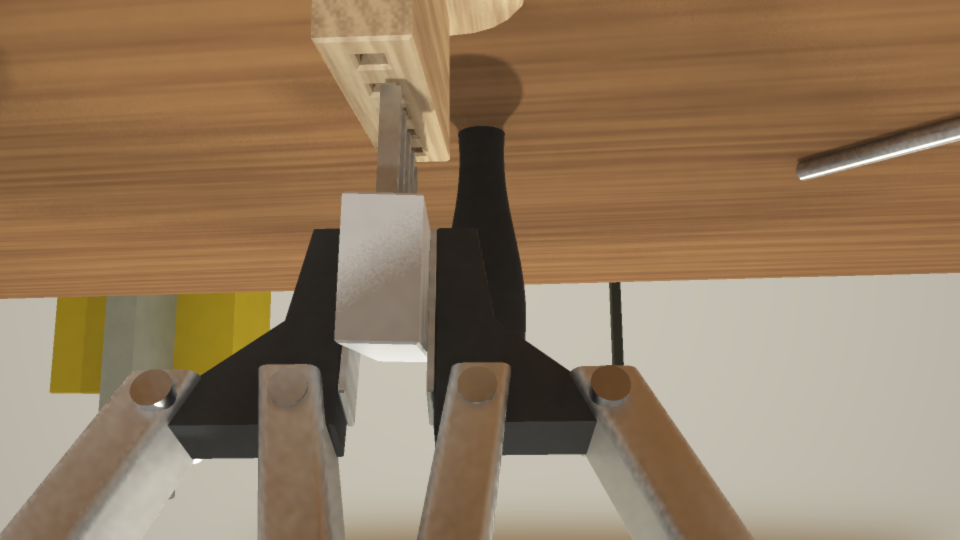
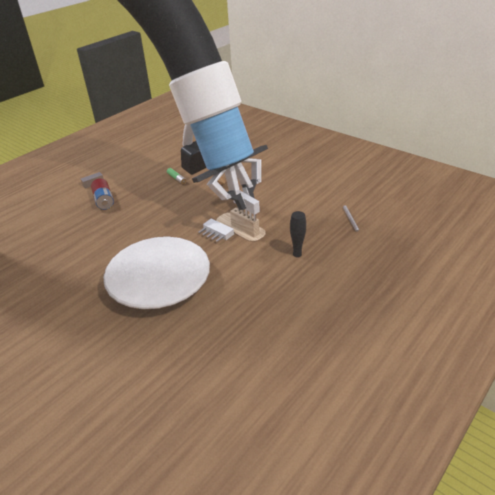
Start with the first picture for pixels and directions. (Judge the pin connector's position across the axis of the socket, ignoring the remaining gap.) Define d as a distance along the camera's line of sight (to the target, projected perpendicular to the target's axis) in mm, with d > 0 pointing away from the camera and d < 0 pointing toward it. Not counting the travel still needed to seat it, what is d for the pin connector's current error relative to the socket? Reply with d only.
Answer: 4.7
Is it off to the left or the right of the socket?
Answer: right
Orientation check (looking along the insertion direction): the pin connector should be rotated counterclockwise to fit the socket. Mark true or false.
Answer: True
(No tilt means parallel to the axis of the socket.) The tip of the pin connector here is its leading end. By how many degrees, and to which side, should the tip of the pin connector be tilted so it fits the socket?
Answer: 2° to the left
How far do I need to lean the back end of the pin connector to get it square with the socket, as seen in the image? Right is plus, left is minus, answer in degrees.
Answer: 2°
